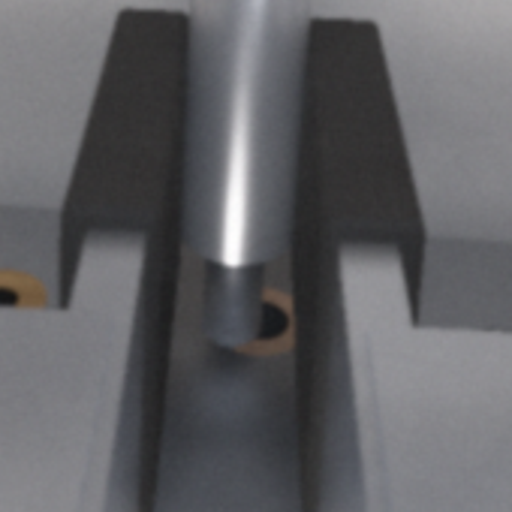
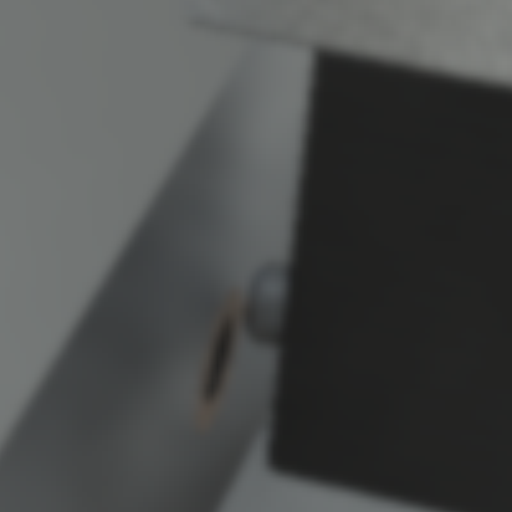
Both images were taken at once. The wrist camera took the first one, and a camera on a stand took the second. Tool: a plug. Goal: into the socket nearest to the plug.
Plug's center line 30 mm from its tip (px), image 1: (248, 36)
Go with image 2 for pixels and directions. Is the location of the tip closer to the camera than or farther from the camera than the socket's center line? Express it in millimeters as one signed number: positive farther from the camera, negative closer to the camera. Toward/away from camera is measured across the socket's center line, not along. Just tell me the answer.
0
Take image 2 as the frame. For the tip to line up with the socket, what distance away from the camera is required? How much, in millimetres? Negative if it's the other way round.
0
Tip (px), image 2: (251, 298)
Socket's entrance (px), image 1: (258, 320)
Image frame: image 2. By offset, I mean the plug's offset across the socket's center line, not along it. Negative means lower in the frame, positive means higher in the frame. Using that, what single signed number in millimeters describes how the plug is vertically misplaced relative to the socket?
+4 mm
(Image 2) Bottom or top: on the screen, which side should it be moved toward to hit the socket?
bottom
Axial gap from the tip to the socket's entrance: 1 mm
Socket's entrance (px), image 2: (219, 359)
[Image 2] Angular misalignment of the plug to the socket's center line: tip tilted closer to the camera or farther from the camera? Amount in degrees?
Farther, 0.3°
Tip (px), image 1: (230, 333)
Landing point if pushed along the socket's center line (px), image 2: (235, 294)
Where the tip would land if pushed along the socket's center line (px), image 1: (230, 342)
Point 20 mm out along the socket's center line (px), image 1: (269, 132)
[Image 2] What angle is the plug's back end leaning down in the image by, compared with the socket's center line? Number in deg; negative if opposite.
+0.2
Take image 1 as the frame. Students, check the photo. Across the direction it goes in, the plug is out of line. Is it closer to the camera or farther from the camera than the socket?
Closer
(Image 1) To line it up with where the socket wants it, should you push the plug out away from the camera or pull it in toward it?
Push out
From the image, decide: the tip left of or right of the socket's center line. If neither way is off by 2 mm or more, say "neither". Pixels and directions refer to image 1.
Left
